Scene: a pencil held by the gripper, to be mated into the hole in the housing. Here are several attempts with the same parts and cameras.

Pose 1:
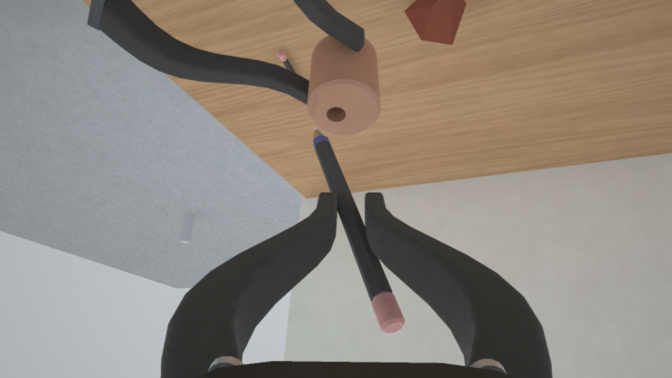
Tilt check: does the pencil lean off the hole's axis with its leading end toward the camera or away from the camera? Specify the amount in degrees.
Away, 10°
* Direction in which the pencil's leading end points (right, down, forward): [-0.25, -0.65, 0.71]
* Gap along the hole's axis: 5.4 mm

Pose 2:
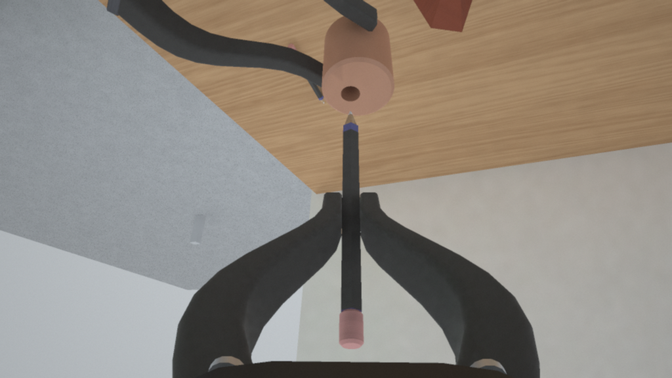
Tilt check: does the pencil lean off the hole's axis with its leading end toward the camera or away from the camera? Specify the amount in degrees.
0°
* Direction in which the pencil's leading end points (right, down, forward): [0.02, -0.78, 0.62]
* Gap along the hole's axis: 13.4 mm

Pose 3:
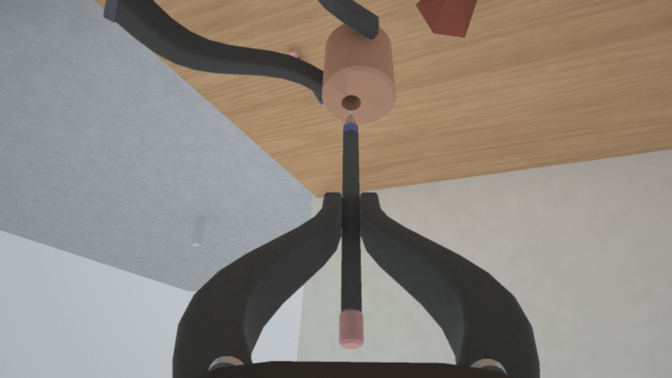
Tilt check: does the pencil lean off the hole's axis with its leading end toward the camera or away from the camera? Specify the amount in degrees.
0°
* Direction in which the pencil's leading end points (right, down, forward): [0.02, -0.78, 0.62]
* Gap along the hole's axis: 6.3 mm

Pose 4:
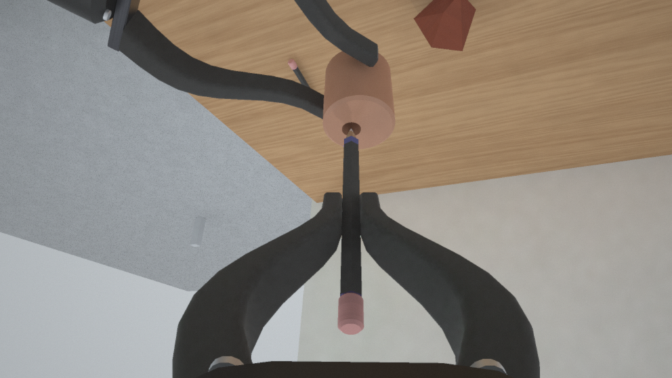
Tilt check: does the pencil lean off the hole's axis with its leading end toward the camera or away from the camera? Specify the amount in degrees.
Away, 11°
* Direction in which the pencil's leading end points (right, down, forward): [0.02, -0.65, 0.76]
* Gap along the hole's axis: 0.2 mm

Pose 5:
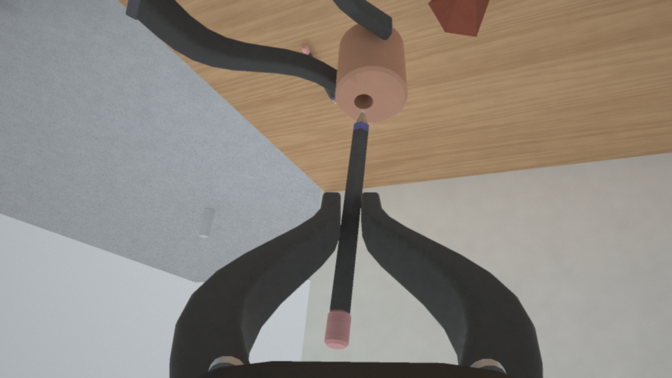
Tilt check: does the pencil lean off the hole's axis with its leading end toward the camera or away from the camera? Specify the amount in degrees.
Toward, 1°
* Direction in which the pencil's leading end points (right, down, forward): [0.11, -0.79, 0.60]
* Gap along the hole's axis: 11.7 mm

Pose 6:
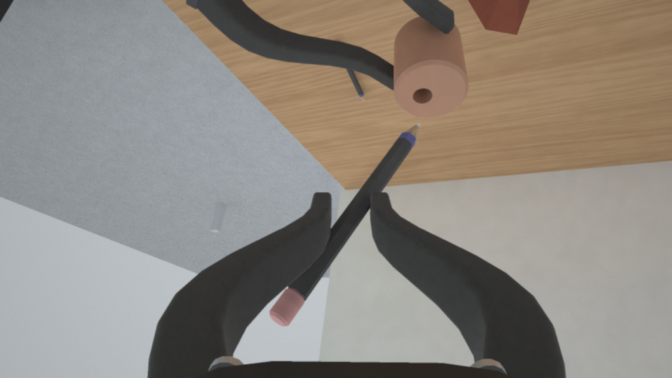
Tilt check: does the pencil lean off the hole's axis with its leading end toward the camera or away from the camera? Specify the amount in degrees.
Away, 6°
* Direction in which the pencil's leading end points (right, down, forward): [0.52, -0.67, 0.53]
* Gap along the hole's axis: 20.1 mm

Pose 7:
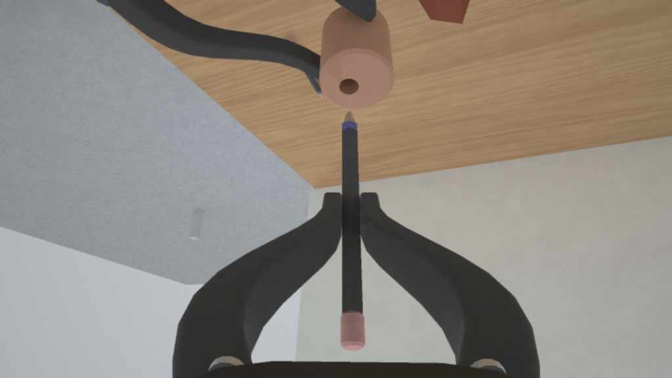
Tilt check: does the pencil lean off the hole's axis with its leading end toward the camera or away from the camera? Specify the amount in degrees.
Toward, 1°
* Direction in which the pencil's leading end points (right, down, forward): [0.01, -0.80, 0.59]
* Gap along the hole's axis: 11.2 mm

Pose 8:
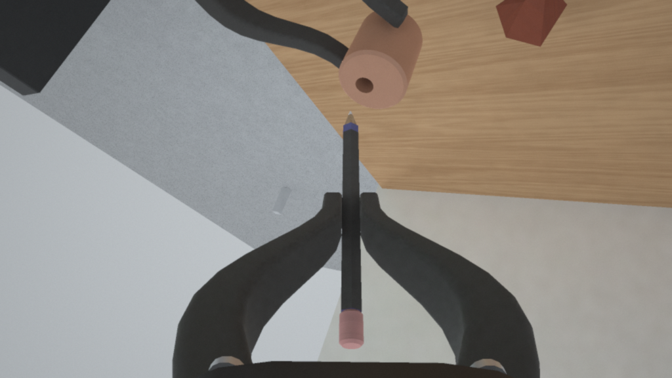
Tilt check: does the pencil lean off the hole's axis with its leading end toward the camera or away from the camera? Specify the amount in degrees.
Away, 6°
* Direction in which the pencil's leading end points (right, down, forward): [0.02, -0.78, 0.62]
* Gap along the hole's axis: 22.7 mm
